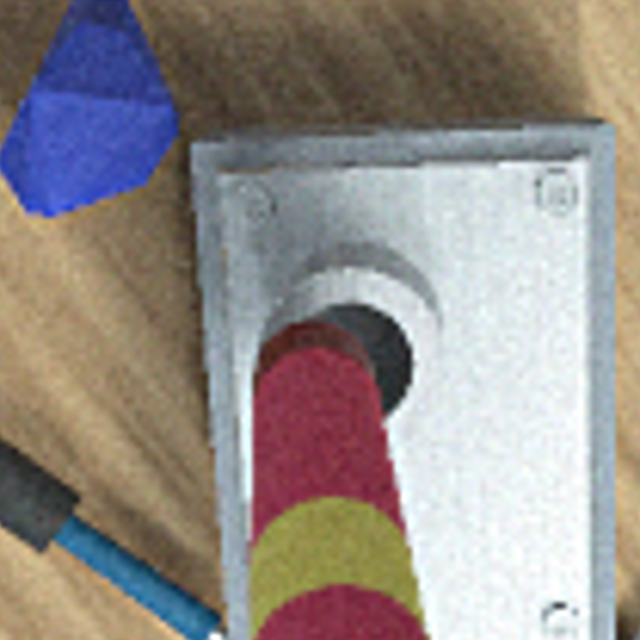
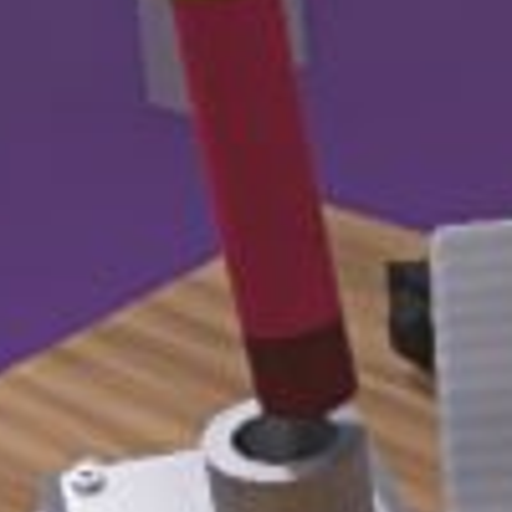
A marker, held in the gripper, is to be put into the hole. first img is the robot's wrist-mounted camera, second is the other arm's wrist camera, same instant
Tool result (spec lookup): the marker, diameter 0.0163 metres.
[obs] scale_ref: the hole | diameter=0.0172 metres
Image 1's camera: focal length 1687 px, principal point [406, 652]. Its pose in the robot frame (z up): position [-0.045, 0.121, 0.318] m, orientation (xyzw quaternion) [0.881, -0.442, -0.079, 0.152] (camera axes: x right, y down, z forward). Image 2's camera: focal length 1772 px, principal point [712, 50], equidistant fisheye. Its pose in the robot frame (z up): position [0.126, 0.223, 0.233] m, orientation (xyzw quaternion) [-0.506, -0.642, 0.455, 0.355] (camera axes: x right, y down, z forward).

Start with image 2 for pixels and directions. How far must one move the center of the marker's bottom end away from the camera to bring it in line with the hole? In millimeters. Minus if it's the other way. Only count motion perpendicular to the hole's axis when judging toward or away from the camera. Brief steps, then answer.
Leading end at [309, 399], hole at [283, 435]
Gap along the axis ≈ 5.1 mm
Pushed straight in, it lands at [313, 427]
Its miss has a component of 4.5 px further from the camera
Scale that way ≈ 3.26 px/mm
Offset = 4.5 / 3.26 = 1.4 mm
Answer: -1.4
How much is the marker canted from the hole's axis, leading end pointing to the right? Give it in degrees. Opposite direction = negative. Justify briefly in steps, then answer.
Leading end at [309, 399]
50 mm back along its center line: [245, 97]
If it were straight, that would be at [277, 101]
The difference has a component of 31.5 px to the left
At about 6.77 px/mm, that's 31.5 / 6.77 = 4.7 mm
Its rear end leans asin(4.7 / 50) = 5° that way, so its leading end points to the right
Answer: 5
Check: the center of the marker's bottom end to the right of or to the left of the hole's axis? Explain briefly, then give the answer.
Leading end at [309, 399], hole at [283, 435]
Gap along the axis ≈ 5.1 mm
Pushed straight in, it lands at [313, 427]
Its miss has a component of 30.2 px to the right
Scale that way ≈ 6.3 px/mm
Offset = 30.2 / 6.3 = 4.8 mm
Answer: Right
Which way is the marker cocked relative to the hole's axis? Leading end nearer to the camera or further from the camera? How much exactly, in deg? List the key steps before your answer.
If it were straight, the marker would be seen about 60° from end-on
It's seen about 65° from end-on
Its rear end leans 65 - 60 = 5° further from the camera, so its leading end points nearer to the camera
Answer: Nearer, 5°
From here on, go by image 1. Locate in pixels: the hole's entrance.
[351, 365]
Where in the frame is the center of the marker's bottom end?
[313, 378]
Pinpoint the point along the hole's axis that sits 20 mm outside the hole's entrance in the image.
[345, 394]
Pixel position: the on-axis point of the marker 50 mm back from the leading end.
[326, 511]
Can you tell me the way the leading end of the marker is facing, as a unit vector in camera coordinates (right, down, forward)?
[-0.08, -0.43, 0.90]
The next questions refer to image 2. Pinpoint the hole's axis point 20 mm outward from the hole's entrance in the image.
[269, 323]
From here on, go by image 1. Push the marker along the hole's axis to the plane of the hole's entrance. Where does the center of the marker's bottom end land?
[315, 371]
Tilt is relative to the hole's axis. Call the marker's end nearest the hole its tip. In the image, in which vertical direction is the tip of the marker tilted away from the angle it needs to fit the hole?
Up
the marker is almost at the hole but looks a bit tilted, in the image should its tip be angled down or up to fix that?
its tip should be angled down.
